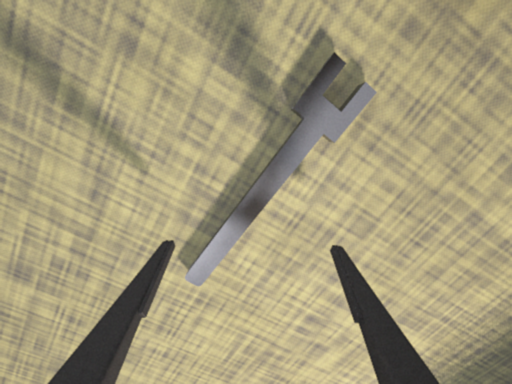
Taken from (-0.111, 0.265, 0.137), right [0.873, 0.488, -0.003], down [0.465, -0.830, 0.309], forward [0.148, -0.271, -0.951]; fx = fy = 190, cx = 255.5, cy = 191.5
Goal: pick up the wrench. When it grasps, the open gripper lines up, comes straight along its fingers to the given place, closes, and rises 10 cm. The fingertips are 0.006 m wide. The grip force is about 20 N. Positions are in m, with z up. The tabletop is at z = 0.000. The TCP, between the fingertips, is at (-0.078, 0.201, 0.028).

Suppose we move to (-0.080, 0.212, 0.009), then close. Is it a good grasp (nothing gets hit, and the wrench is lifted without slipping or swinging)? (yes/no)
no
